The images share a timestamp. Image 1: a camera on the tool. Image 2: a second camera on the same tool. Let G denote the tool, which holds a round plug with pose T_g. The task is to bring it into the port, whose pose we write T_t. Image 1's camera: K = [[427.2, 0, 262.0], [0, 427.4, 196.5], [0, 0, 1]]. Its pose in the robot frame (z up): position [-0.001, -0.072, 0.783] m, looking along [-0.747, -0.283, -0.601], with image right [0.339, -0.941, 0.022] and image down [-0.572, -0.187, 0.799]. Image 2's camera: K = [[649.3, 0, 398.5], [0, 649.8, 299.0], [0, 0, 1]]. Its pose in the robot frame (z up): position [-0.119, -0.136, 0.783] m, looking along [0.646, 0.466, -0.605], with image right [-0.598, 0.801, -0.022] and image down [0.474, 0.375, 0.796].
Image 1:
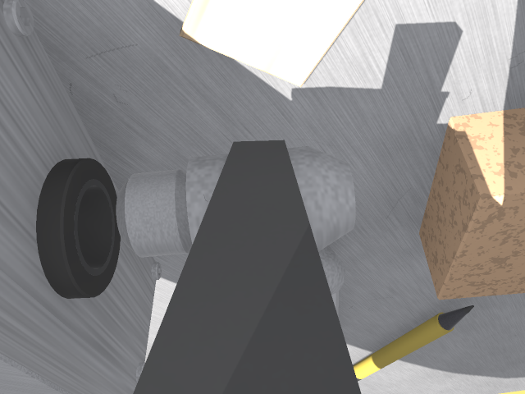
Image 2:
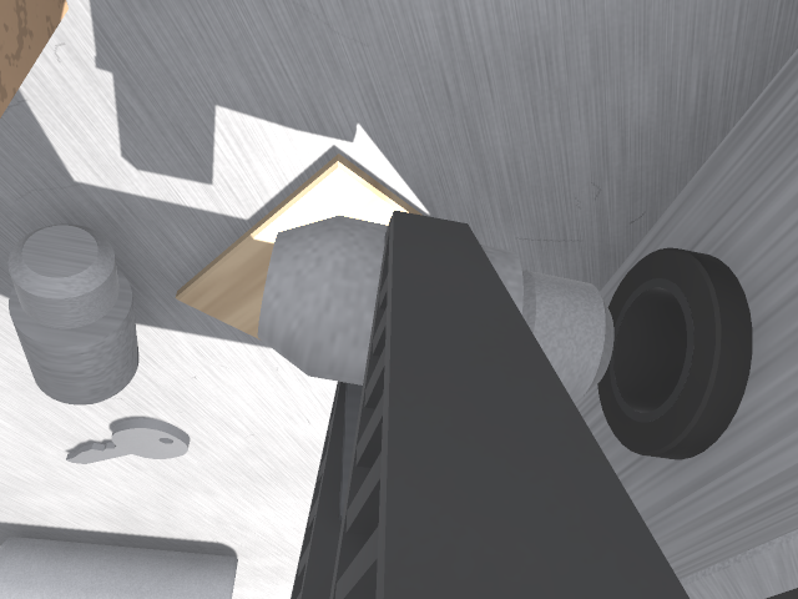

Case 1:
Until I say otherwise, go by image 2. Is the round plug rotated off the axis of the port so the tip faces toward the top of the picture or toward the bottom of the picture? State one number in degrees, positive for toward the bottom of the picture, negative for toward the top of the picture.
1
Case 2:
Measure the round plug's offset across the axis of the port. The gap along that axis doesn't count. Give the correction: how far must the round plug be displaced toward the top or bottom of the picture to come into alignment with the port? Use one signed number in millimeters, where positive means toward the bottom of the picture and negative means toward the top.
-1 mm
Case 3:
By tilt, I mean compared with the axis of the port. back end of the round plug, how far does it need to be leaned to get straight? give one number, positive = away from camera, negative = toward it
-2°
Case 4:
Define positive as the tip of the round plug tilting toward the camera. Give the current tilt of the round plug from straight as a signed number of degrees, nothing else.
2
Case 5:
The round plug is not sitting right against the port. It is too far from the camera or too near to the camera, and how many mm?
Too far from the camera, by 2 mm.
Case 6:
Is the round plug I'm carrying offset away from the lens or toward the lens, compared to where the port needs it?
It's offset away from the lens.
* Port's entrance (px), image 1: (96,227)
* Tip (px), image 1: (126,216)
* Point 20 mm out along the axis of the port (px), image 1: (195,222)
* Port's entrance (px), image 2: (647,349)
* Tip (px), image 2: (592,346)
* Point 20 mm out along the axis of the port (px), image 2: (506,326)
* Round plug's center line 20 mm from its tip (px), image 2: (450,319)
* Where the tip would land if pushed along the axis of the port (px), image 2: (637,353)
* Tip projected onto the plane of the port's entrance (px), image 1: (93,218)
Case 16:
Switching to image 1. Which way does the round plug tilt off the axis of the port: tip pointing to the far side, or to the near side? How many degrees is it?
Near side, 1 degree
